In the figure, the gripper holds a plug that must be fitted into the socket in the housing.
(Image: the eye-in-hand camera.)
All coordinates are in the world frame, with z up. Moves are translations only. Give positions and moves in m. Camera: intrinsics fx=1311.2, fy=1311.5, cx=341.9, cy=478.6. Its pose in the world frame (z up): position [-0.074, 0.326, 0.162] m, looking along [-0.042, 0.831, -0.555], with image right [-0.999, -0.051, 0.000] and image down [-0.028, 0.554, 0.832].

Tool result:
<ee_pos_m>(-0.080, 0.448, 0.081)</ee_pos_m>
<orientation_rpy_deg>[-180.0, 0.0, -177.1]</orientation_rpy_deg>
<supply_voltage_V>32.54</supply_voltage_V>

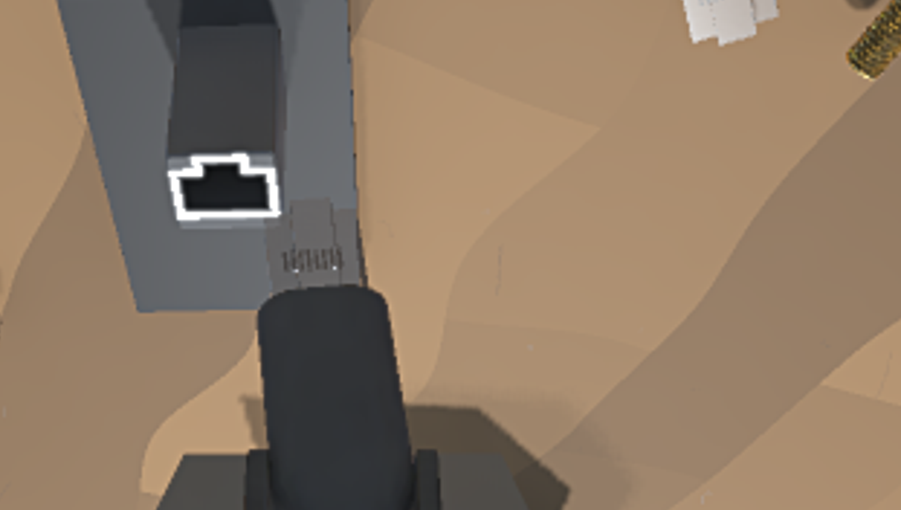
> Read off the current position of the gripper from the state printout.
(-0.080, 0.448, 0.081)
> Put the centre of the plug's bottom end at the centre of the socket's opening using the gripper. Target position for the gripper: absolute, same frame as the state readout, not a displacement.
(-0.069, 0.452, 0.071)
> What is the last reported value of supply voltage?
32.54 V
